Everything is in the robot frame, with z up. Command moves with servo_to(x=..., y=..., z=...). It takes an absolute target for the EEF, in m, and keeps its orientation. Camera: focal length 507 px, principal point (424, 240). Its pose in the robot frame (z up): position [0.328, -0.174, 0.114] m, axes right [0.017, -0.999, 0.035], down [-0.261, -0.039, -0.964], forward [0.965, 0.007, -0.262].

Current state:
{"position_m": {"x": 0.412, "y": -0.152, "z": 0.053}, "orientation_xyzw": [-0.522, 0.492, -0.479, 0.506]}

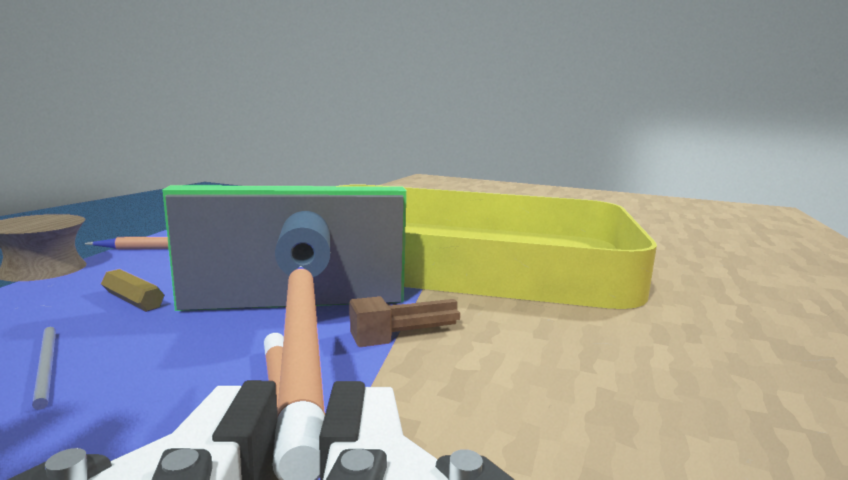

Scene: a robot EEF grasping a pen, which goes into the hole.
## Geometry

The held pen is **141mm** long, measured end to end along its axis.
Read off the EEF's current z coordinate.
0.053

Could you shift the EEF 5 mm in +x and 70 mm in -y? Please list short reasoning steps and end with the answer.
Now at {"x": 0.412, "y": -0.152, "z": 0.053}
Move by {"x": 0.005, "y": -0.070, "z": 0.000}
x: 0.412 + 0.005 = 0.417
y: -0.152 - 0.070 = -0.222
z: 0.053 + 0.000 = 0.053
So: servo_to(x=0.417, y=-0.222, z=0.053)

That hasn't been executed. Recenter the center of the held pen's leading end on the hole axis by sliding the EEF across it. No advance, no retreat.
servo_to(x=0.412, y=-0.152, z=0.053)
